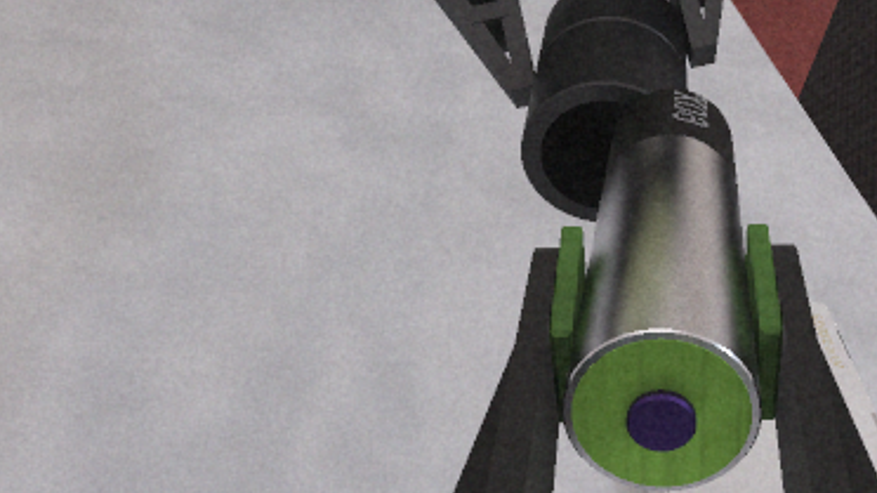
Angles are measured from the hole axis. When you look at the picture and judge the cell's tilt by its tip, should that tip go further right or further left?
The tip should go further left.

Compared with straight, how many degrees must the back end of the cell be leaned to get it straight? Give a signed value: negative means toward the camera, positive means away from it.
+11°

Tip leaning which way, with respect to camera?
Away from the camera.

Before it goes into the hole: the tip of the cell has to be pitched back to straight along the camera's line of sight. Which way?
Toward the lens

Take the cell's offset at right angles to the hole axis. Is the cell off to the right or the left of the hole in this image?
The right

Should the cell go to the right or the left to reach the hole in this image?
The left

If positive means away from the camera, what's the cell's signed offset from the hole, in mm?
-5.2 mm

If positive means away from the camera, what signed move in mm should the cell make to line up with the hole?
+5.2 mm

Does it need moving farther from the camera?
Yes.
